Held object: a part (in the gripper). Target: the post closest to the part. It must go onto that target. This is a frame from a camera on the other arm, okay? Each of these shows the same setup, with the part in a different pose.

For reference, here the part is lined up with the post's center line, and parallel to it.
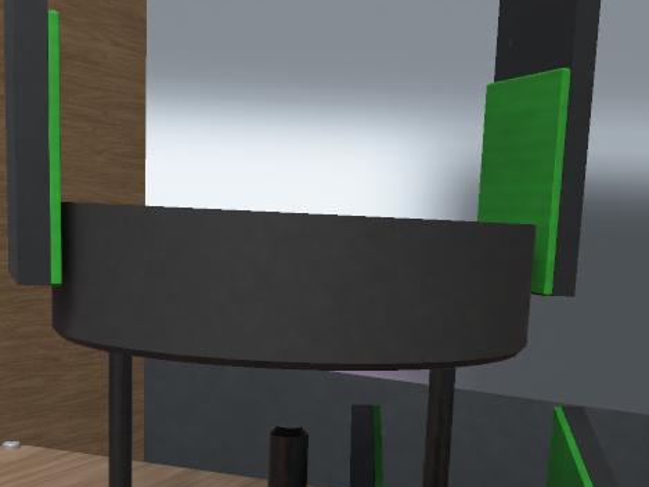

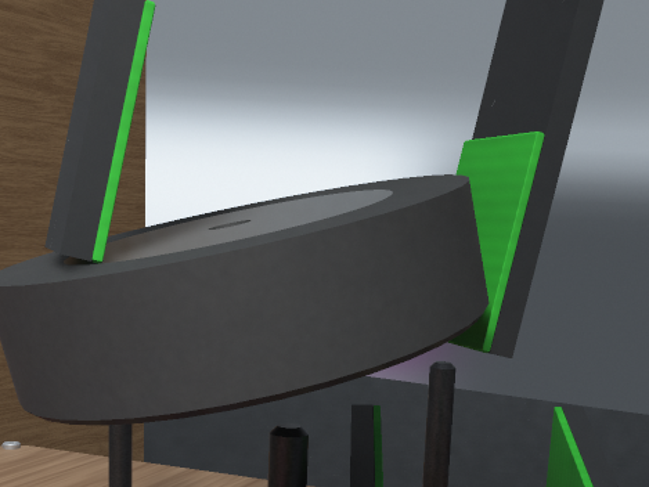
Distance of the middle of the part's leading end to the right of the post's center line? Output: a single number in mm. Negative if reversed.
-4

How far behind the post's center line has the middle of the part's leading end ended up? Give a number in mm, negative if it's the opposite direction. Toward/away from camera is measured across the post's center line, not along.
-1

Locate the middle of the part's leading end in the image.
(257, 346)

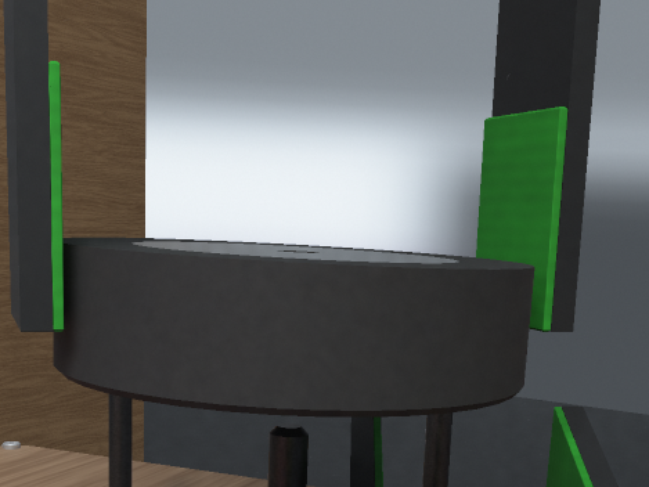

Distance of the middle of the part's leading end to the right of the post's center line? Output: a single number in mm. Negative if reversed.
0

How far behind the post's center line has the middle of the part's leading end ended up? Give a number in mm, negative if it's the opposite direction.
0

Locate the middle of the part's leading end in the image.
(291, 373)

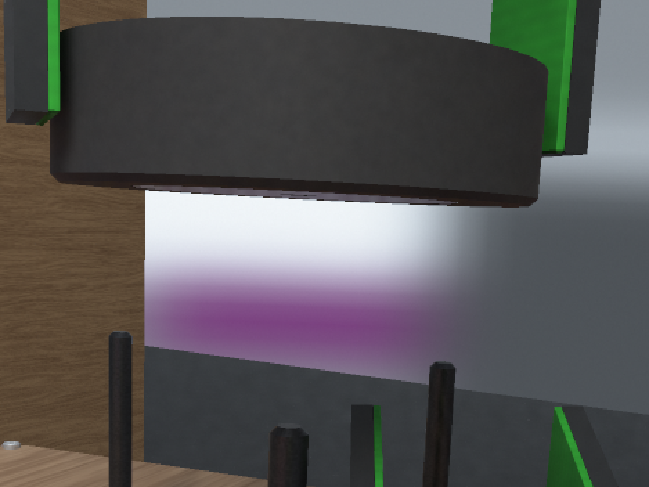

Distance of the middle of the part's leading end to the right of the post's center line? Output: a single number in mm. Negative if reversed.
0

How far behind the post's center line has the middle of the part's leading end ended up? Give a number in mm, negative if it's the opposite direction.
0

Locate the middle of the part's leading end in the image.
(297, 195)

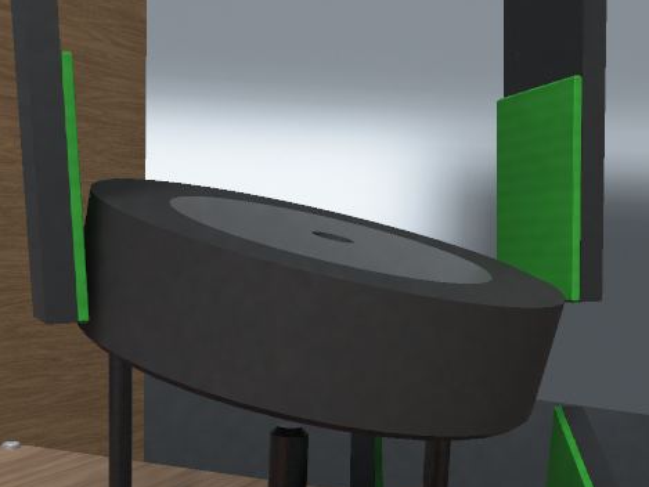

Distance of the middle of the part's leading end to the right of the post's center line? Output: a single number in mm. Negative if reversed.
2

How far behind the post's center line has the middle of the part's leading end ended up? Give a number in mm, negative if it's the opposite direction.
0

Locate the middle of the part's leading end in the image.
(306, 355)

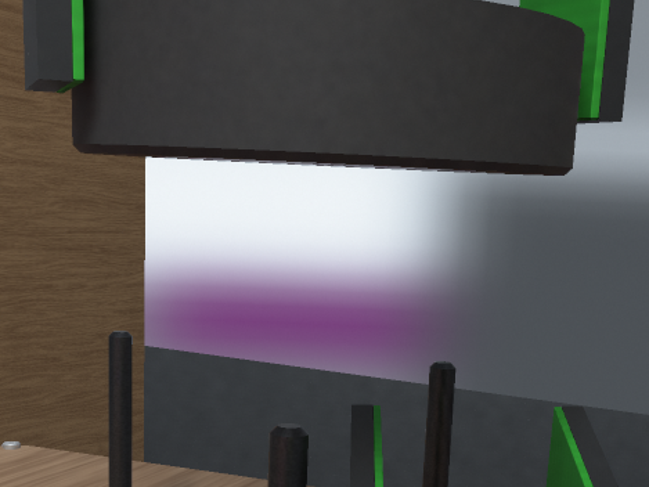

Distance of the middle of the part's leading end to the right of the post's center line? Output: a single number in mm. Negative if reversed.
3

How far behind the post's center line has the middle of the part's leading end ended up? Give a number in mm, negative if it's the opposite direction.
-3

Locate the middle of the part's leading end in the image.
(324, 164)
